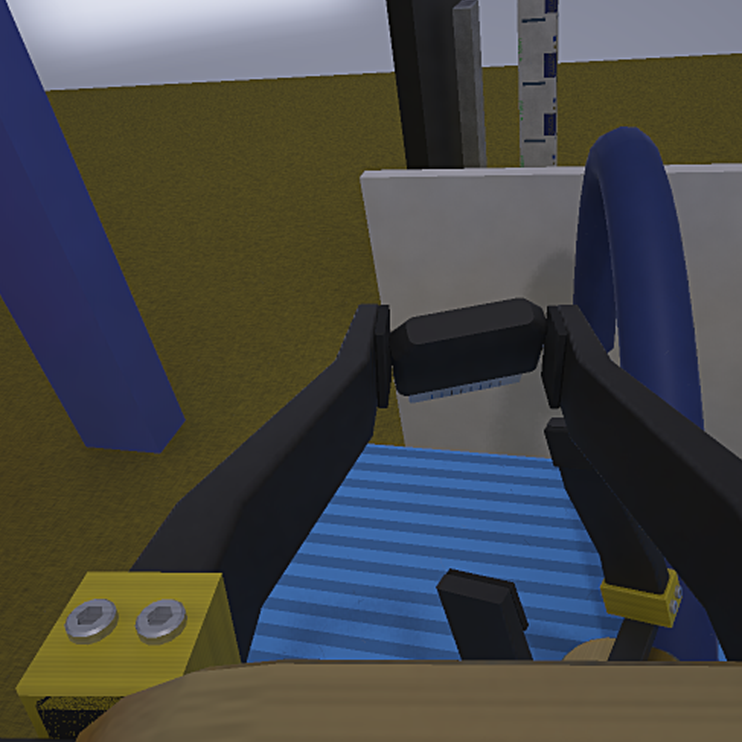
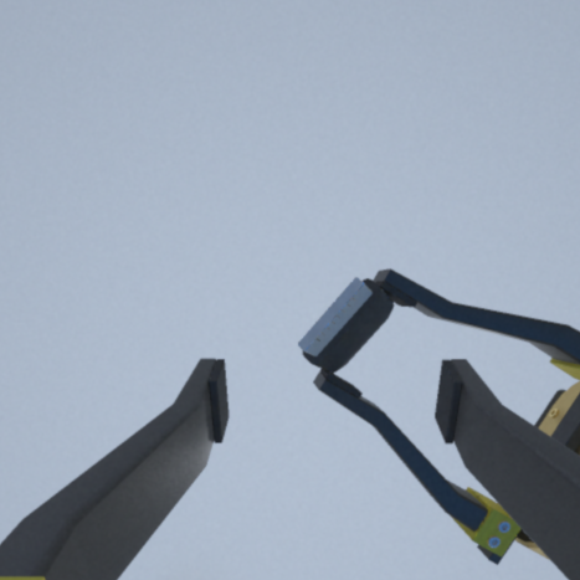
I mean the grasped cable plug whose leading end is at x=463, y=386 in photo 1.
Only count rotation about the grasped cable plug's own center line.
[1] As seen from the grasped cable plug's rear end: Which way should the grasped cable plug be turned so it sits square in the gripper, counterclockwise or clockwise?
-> clockwise
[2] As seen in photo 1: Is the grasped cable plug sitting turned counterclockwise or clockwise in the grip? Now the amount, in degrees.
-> counterclockwise, 12.4 deg
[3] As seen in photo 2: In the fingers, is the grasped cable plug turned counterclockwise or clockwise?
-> clockwise
